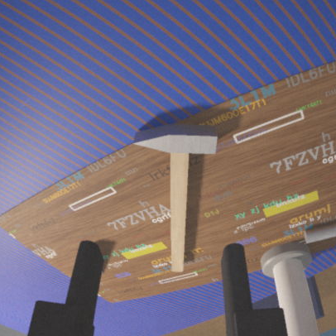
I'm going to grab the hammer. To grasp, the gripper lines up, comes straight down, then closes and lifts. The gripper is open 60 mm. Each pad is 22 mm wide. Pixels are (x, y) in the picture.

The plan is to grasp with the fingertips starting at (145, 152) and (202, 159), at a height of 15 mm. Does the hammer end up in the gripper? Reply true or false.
false
